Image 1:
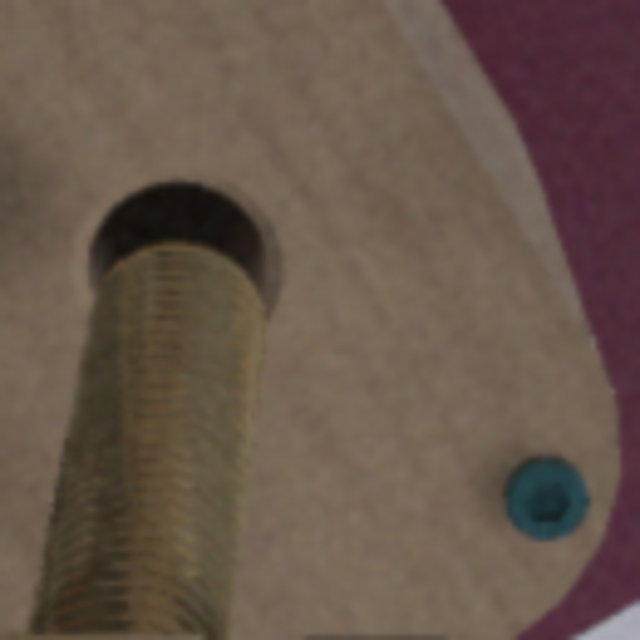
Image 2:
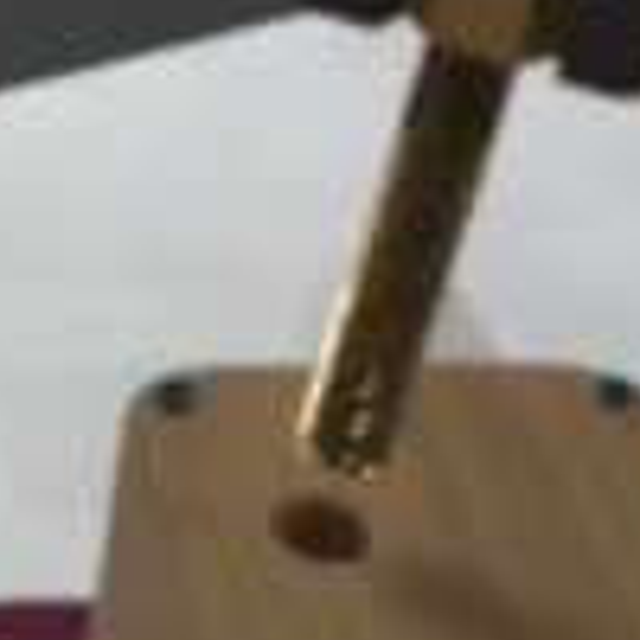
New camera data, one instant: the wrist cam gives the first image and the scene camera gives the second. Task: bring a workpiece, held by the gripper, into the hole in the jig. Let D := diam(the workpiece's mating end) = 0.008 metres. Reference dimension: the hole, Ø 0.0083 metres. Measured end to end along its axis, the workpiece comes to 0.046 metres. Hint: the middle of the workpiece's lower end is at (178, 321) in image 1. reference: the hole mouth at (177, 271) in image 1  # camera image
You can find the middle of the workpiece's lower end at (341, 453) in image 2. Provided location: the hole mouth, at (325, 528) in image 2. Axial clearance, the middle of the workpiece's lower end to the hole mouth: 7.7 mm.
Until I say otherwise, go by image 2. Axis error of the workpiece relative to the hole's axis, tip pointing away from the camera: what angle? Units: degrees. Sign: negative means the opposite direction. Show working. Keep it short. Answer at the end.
Tip at (341, 453)
30 mm back along its center line: (446, 134)
If it were straight, that would be at (401, 145)
The difference has a component of 23.7 px further from the camera
At about 6.37 px/mm, that's 23.7 / 6.37 = 3.7 mm
Its rear end leans asin(3.7 / 30) = 7° that way, so its tip points nearer to the camera
Answer: -7
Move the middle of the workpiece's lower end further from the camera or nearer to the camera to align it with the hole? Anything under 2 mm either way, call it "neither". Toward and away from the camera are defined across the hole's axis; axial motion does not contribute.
neither
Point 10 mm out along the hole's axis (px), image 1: (181, 336)
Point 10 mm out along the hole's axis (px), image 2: (344, 431)
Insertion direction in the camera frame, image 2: [-0.09, 0.85, 0.52]
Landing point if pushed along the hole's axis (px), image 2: (326, 528)
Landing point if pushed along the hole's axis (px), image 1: (175, 272)
